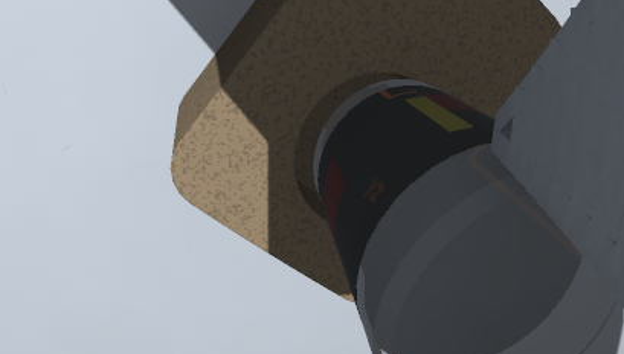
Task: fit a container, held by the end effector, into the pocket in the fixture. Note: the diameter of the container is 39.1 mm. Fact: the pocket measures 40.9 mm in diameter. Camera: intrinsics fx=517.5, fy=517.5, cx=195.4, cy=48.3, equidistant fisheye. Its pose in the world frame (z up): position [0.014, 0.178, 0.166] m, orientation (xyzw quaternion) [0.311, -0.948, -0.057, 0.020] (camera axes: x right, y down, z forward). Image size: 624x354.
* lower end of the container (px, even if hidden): [392, 158]
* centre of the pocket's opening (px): [375, 154]
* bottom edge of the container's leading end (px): [384, 224]
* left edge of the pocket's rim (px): [294, 158]
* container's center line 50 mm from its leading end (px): [476, 259]
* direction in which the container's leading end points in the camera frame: [0.09, -0.11, 0.99]
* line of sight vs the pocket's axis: 27°
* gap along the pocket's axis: 3.9 mm
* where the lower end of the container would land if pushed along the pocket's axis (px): [386, 153]
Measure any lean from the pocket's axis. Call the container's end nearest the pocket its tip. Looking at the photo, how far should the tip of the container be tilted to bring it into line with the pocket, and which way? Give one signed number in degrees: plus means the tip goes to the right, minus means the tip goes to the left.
-5°
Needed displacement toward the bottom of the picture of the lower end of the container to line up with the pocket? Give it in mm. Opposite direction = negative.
0.2
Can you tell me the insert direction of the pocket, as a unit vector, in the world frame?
[0.00, 0.00, -1.00]
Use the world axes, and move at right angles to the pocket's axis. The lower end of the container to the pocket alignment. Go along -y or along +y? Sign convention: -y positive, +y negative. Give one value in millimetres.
-1.9
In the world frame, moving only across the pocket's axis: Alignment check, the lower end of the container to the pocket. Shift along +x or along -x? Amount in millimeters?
+x, 2.3 mm
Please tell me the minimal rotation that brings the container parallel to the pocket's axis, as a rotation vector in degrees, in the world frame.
[3, -4, 0]
